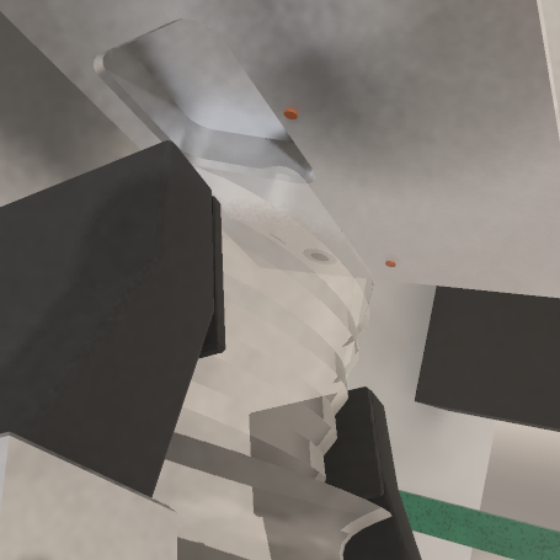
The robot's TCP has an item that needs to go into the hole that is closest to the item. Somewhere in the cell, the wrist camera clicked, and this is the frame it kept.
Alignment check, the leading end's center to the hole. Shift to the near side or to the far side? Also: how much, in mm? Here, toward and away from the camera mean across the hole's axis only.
Near side, 4.3 mm
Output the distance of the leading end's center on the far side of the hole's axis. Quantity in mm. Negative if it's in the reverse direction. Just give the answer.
4.3
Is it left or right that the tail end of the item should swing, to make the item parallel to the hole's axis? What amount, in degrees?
0 deg
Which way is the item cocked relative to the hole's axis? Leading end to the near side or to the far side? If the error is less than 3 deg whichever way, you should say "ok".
ok
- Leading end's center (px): (277, 226)
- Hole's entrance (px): (201, 115)
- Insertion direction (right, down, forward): [0.29, -0.93, 0.21]
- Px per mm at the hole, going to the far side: 3.3
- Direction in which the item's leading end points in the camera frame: [0.29, -0.93, 0.22]
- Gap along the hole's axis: 11.0 mm
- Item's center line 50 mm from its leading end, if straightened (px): (177, 542)
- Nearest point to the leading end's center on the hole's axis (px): (179, 179)
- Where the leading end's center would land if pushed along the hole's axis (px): (297, 163)
